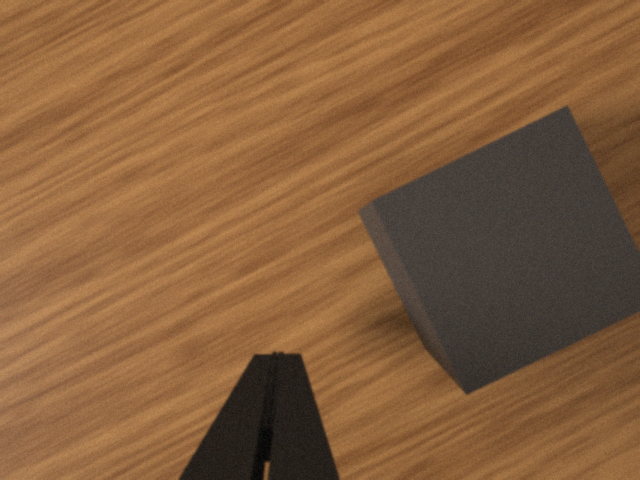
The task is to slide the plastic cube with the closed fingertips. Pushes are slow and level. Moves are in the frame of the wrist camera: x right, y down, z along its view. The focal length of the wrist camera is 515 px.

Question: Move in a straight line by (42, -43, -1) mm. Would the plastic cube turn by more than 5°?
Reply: Yes.

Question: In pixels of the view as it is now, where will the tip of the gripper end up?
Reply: (452, 191)

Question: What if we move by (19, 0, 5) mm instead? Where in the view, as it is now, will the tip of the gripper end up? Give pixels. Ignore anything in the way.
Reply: (355, 362)
